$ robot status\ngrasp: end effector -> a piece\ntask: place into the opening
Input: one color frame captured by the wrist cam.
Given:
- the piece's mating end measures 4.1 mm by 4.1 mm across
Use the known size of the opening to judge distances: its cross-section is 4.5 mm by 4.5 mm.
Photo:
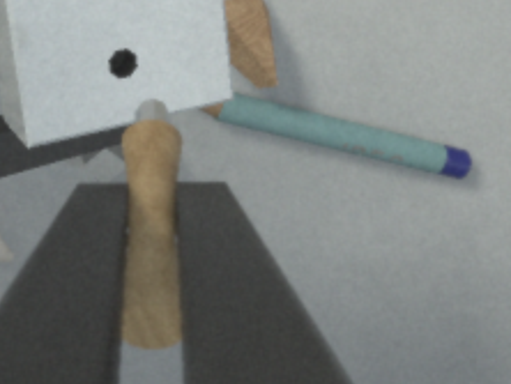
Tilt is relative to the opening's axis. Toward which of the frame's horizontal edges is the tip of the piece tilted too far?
Toward the top edge
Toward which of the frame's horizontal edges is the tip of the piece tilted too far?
Toward the top edge
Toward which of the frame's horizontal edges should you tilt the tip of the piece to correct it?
Toward the bottom edge
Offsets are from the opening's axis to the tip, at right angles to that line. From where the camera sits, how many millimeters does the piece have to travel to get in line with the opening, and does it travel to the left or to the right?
4.3 mm, to the right
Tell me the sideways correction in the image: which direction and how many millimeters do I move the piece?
Right, 4.3 mm
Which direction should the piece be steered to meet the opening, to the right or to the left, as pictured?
It should be steered to the right.
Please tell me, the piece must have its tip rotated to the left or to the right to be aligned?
To the left.
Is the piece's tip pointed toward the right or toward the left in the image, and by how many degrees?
Toward the right, 18.5°
